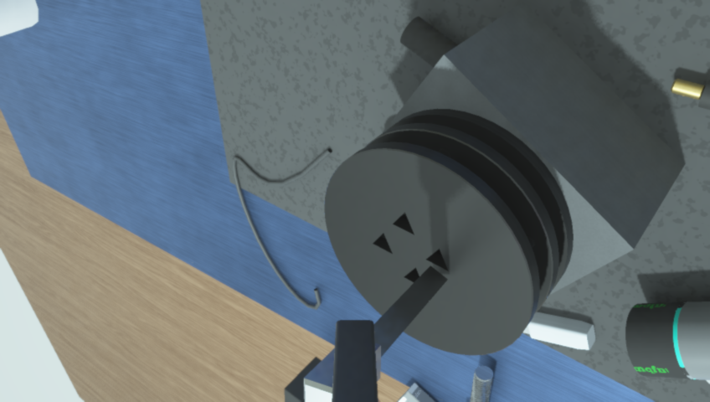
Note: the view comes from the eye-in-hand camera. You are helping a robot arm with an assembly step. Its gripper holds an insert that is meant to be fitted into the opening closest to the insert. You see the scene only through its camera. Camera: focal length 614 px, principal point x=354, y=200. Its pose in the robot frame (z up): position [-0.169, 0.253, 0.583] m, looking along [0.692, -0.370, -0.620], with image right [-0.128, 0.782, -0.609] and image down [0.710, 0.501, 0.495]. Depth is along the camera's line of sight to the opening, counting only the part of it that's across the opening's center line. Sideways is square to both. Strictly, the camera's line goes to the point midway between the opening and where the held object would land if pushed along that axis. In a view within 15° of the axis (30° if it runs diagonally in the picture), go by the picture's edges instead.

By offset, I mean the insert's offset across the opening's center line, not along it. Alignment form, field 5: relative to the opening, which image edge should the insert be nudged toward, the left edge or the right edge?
Left edge
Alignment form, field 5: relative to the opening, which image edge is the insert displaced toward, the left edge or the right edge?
Right edge
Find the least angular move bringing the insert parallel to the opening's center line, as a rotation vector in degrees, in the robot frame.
[5, 18, 0]
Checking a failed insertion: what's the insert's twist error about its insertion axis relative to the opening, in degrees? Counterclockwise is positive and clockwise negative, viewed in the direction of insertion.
42°
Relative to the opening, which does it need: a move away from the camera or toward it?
toward
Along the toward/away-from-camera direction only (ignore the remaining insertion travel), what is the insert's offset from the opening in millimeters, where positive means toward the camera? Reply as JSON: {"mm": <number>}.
{"mm": -4.3}
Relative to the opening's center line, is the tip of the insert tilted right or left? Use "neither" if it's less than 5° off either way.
neither
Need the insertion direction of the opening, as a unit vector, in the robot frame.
[0.00, 0.00, -1.00]
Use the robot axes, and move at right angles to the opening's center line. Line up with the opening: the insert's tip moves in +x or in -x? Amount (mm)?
-x, 5.1 mm
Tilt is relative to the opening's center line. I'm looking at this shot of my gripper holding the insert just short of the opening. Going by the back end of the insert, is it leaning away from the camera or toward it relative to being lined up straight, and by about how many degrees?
Toward the camera, 19°
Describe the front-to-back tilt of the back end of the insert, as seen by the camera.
Leaning toward the camera
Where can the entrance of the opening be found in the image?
x=437, y=259
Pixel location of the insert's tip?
x=435, y=276
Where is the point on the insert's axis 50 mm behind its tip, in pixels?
x=374, y=344
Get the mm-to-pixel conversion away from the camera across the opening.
1.8
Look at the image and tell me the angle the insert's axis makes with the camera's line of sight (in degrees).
32°
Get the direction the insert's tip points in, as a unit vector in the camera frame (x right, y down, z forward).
[0.47, -0.29, 0.83]
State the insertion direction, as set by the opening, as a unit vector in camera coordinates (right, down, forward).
[0.61, -0.49, 0.62]
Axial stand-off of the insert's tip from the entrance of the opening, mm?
2.8 mm
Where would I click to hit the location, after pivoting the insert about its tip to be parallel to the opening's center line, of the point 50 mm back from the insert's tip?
x=351, y=368
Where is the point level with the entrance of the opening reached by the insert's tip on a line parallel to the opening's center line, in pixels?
x=440, y=272
